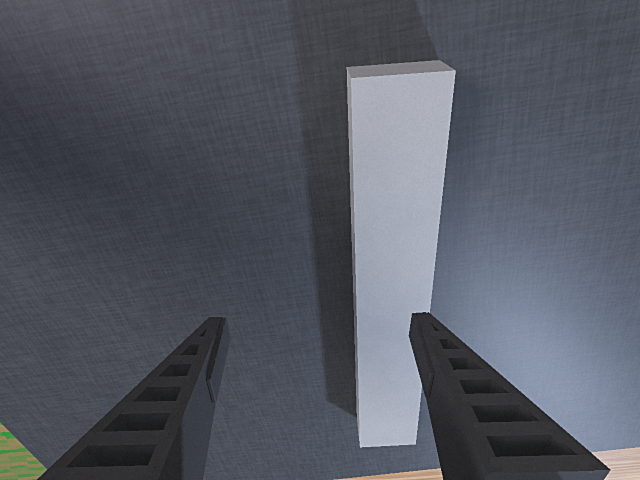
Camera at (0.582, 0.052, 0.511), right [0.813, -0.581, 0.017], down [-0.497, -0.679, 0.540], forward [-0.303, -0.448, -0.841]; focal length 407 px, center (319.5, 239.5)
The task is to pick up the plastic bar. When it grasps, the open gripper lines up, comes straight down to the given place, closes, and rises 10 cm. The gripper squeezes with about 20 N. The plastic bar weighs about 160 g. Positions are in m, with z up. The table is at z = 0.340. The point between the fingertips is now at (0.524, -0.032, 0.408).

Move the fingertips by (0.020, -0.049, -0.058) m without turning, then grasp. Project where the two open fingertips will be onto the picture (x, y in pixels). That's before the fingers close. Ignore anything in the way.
(344, 284) and (468, 281)

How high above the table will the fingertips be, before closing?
0.010 m

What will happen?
It's held firmly, and lifts cleanly.

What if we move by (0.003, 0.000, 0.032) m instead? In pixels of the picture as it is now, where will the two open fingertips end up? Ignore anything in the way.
(216, 407) and (443, 402)

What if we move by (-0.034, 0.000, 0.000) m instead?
(160, 367) and (329, 363)
